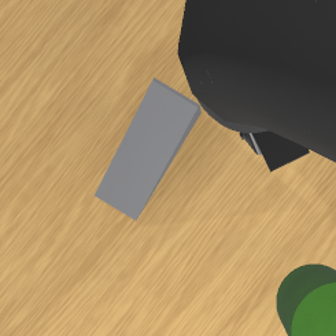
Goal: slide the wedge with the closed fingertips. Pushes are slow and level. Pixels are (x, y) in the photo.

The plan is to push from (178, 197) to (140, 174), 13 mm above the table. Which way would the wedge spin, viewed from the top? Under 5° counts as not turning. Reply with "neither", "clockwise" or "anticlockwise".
clockwise
